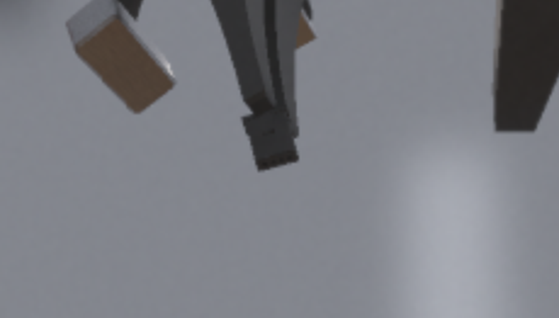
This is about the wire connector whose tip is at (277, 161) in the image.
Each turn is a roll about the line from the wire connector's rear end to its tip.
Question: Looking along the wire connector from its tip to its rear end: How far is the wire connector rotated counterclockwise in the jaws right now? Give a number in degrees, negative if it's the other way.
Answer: -18
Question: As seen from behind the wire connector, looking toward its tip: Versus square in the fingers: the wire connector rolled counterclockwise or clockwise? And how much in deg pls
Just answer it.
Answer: 18° counterclockwise
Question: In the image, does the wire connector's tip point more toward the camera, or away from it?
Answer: toward
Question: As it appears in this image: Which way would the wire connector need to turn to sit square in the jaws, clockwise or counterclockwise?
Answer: counterclockwise
